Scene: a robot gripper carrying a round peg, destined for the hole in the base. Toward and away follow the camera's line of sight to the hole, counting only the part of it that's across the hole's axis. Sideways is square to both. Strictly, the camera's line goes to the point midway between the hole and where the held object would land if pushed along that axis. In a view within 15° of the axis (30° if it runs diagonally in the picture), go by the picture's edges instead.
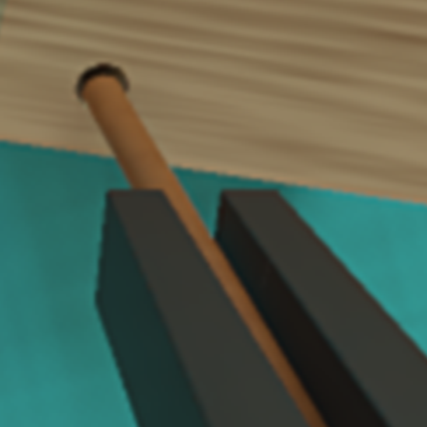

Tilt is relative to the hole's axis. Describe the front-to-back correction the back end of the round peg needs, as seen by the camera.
Leaning toward the camera
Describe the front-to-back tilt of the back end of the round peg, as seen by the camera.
Leaning away from the camera
